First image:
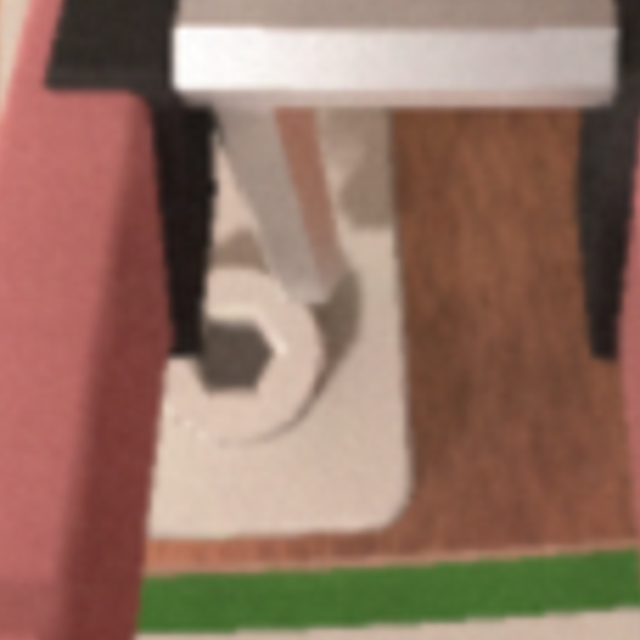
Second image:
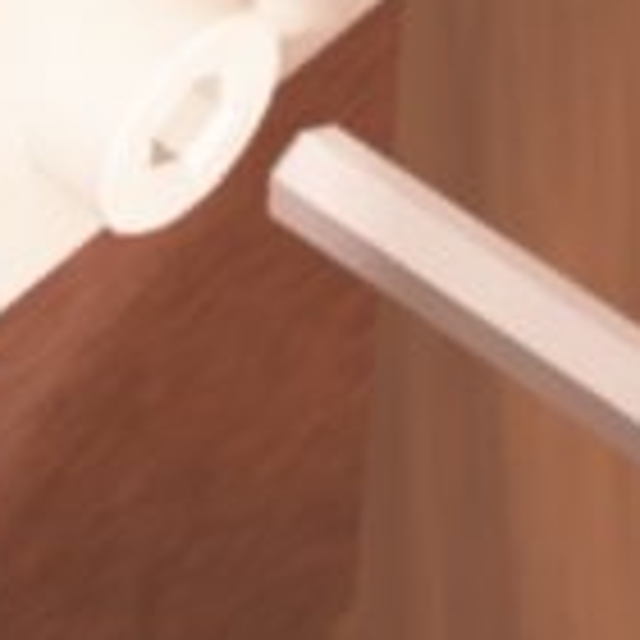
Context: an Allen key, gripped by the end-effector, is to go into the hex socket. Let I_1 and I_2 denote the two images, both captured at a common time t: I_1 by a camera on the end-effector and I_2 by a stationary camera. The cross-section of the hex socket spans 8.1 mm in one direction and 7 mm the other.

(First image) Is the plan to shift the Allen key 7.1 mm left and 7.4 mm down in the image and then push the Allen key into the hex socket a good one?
No. Turn the Allen key 4° counterclockwise, as seen from its back end. Then make that move, and slide it straight in.

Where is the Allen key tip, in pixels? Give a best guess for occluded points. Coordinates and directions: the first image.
[307, 270]

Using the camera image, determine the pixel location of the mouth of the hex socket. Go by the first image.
[233, 351]

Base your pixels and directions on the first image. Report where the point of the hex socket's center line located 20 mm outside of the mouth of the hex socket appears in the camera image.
[213, 319]

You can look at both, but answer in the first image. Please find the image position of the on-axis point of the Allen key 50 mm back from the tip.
[263, 122]

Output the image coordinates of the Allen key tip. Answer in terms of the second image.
[296, 166]

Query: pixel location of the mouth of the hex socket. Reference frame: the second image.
[194, 127]

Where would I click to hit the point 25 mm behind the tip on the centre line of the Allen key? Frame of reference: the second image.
[589, 361]

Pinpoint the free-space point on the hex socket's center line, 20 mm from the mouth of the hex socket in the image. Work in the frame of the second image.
[422, 293]

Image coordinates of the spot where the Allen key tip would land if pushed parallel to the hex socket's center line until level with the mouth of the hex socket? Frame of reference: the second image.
[262, 141]

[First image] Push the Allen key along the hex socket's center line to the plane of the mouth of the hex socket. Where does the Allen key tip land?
[308, 276]
